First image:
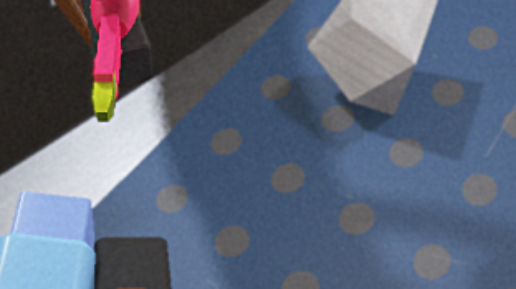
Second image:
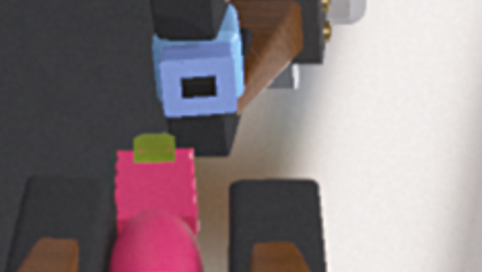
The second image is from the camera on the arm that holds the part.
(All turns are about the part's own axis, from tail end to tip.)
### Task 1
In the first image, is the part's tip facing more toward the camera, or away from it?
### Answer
toward
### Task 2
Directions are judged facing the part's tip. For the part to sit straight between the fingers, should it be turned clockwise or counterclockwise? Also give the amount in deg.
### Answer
0°
